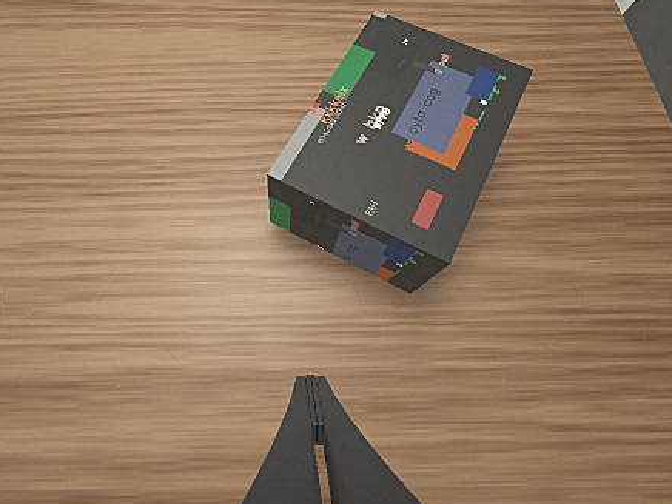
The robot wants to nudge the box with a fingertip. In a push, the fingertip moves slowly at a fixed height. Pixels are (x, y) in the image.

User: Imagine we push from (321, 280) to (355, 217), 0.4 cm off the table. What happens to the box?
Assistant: It slides along with almost no turn.
